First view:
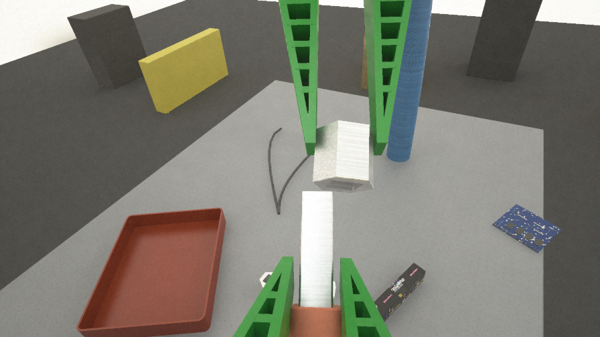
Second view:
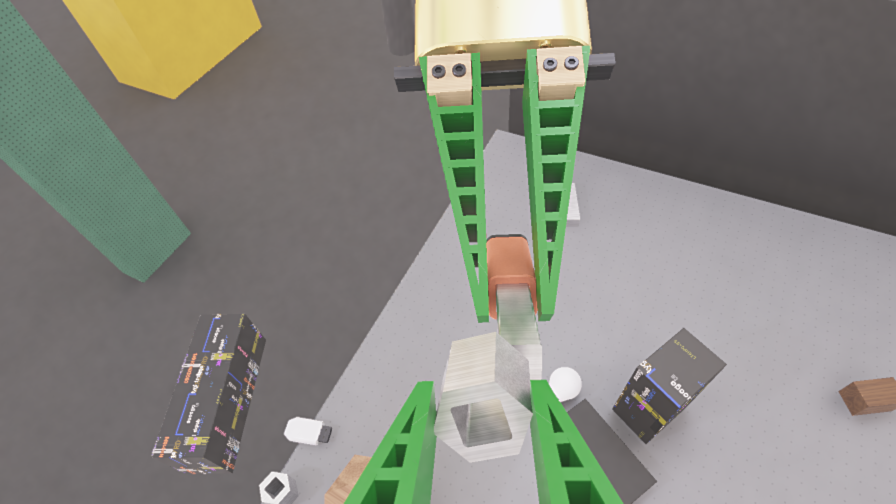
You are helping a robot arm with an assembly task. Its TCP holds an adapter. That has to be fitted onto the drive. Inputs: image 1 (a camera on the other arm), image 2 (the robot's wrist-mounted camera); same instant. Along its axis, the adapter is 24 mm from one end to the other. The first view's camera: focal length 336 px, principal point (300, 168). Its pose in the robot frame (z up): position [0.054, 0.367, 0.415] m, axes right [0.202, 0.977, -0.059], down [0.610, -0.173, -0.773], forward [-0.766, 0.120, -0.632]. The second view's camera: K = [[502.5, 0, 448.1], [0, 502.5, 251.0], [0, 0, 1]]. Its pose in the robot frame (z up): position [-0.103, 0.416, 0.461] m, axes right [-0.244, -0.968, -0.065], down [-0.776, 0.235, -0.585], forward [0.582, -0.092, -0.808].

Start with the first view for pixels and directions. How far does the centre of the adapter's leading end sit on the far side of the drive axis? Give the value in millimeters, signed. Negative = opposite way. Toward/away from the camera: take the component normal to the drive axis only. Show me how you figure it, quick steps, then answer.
The first view: leading end at (343, 185), drive at (317, 195)
The second view: leading end at (485, 368), drive at (520, 362)
Let g be the gap along the axis, d the offset away from the first view's camera, and s the offset to the right in the first view
s ≈ 10.8 mm
In the first view it looks 4.0 mm out along the axis: 0.97 g - 0.23 d + 0.01 s = 4.0
In the second view it looks 0.7 mm out along the axis: 0.56 g + 0.82 d - 0.1 s = 0.7
Solving: g = 3.9 mm, d = -0.5 mm
=> -0.5

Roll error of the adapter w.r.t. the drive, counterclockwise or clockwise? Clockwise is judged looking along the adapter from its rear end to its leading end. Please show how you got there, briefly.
Across its leading end, its midline runs from (314, 182) to (371, 189)
Matched to the drive, that would run from (313, 184) to (373, 187)
So it's rolled about 14° counterclockwise
=> counterclockwise

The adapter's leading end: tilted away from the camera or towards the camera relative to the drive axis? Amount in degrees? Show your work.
Leading end at (343, 185)
20 mm back along its center line: (344, 141)
If it were straight, that would be at (342, 141)
The difference has a component of 0.1 px towards the camera
At about 0.87 px/mm, that's 0.1 / 0.87 = 0.1 mm
Its rear end leans asin(0.1 / 20) = 0° that way
=> 0 deg

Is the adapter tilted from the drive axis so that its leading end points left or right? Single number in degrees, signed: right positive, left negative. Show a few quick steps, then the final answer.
Leading end at (343, 185)
20 mm back along its center line: (344, 141)
If it were straight, that would be at (342, 141)
The difference has a component of 2.0 px right
At about 2.3 px/mm, that's 2.0 / 2.3 = 0.9 mm
Its rear end leans asin(0.9 / 20) = 3° that way, so its leading end points left
=> -3
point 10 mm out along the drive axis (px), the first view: (317, 172)
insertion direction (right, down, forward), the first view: [-0.03, 0.95, -0.31]
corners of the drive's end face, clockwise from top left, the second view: (499, 345), (541, 344), (541, 380), (500, 380)
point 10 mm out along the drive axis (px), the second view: (523, 382)
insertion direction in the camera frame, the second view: [0.06, -0.36, 0.93]
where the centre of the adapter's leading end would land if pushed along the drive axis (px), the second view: (485, 361)
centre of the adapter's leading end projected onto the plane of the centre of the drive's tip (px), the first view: (343, 194)
